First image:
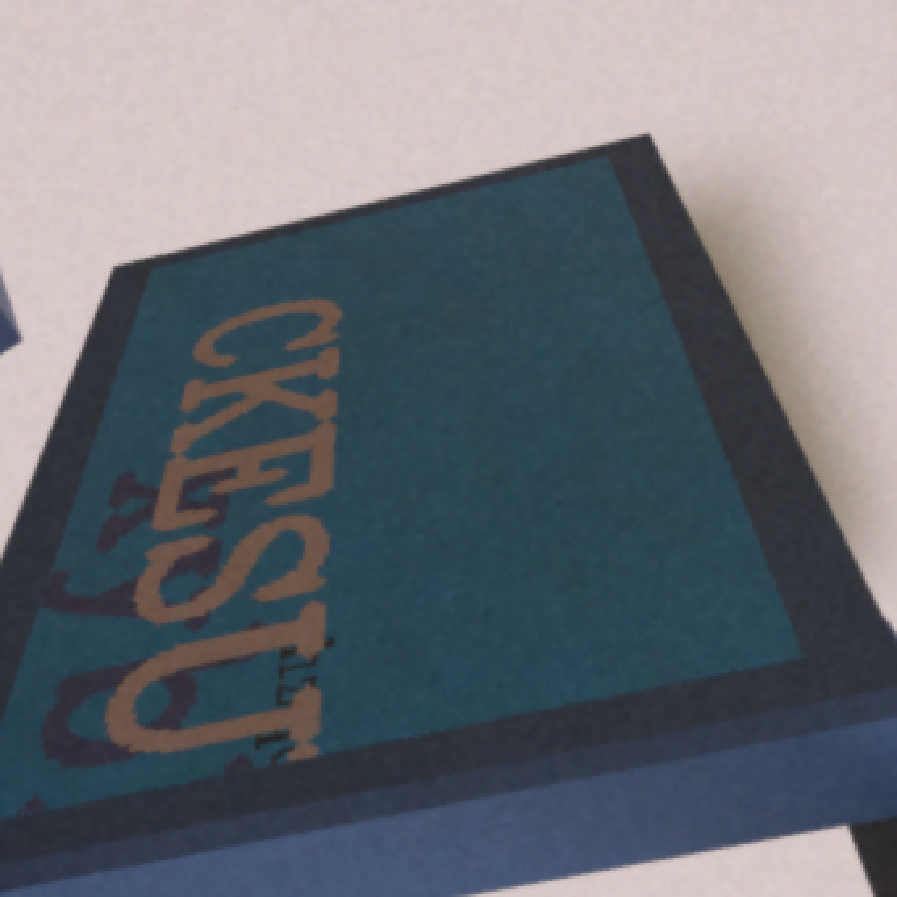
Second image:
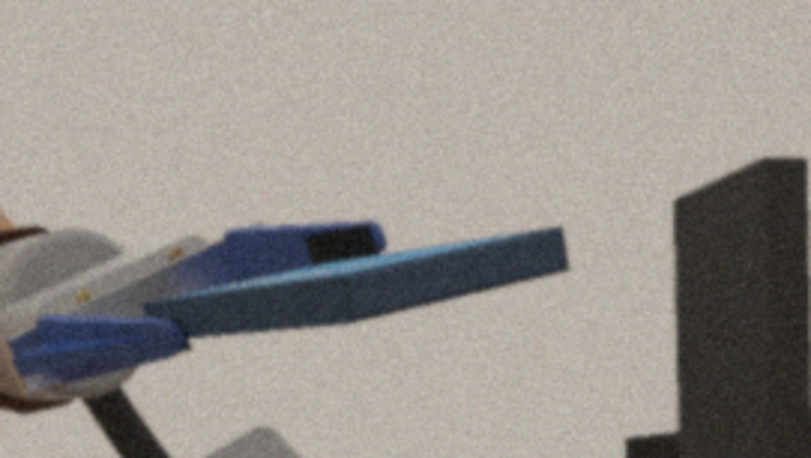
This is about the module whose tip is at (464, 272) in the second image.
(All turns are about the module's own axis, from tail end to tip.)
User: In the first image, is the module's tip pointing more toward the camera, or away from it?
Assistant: Away
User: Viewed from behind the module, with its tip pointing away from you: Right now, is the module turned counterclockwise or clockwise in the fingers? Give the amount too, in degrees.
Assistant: Counterclockwise, 12°
